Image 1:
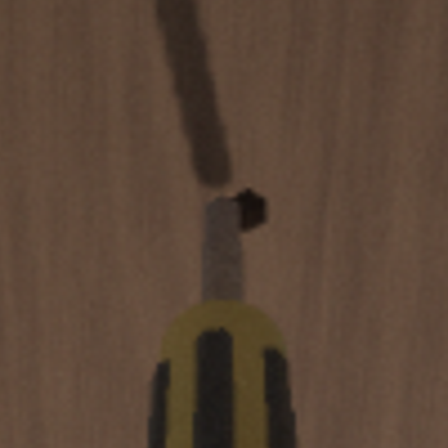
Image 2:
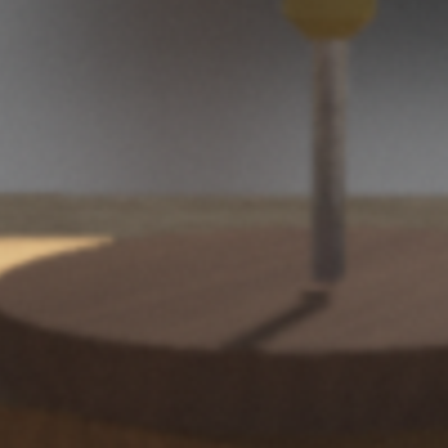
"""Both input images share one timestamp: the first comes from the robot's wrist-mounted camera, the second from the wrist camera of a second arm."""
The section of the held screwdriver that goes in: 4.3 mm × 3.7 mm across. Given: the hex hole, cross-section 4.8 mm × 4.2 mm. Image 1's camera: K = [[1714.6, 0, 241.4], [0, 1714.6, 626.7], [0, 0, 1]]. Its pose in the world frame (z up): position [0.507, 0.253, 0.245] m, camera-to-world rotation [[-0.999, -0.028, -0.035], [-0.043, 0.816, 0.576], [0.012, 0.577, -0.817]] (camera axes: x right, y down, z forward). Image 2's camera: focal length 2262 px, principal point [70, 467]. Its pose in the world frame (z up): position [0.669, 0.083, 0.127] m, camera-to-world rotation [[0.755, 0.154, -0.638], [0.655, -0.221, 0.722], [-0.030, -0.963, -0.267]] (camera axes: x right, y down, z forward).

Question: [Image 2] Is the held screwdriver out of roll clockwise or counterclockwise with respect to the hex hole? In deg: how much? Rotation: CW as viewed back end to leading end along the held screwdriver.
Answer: Can't tell exactly from this view: somewhere between 11 degrees clockwise and 17 degrees counterclockwise. A closer look or another angle would help.

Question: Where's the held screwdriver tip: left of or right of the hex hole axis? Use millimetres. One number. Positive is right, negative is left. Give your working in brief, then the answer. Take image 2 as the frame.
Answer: Leading end at [328, 281], hex hole at [312, 294]
Gap along the axis ≈ 2.1 mm
Pushed straight in, it lands at [328, 297]
Its miss has a component of 15.6 px right
Scale that way ≈ 7.71 px/mm
Offset = 15.6 / 7.71 = 2.0 mm
Answer: 2.0

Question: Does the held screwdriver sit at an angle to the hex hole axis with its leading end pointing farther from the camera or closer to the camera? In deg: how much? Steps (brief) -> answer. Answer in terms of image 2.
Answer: If it were straight, the held screwdriver would be seen about 79° from end-on
It's seen about 79° from end-on
Its back end leans 79 - 79 = 0°
Answer: 0 degrees

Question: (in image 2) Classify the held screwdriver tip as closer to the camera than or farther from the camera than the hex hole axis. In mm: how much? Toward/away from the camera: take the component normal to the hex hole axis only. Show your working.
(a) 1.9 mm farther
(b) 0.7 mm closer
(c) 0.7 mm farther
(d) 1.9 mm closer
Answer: Image 2: leading end at [328, 281], hex hole at [312, 294]
Image 1: leading end at [222, 213], hex hole at [247, 210]
Let g be the gap along the axis, d the offset away from image 2's camera, and s the offset to the right in image 2
s ≈ 2.0 mm
In image 2 it looks 1.7 mm out along the axis: 0.98 g + 0.2 d = 1.7
In image 1 it looks 0.2 mm out along the axis: 0.37 g + 0.8 d + 0.47 s = 0.2
Solving: g = 2.1 mm, d = -1.9 mm
Answer: d
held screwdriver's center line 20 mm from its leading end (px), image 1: [222, 292]
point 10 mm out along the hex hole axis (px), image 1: [248, 246]
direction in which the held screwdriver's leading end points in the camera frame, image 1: [-0.01, -0.58, 0.81]
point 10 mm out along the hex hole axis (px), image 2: [312, 218]
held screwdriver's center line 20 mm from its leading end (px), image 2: [329, 126]
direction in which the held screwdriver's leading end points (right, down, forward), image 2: [0.03, 0.96, 0.26]
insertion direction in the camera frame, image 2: [0.03, 0.96, 0.27]
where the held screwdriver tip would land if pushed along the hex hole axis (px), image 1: [222, 205]

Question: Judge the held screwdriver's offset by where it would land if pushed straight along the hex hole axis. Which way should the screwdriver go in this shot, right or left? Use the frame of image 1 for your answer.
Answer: It should go right.

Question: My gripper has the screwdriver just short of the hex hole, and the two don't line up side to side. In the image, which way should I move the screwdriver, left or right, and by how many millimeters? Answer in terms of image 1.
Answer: Right, 2.7 mm
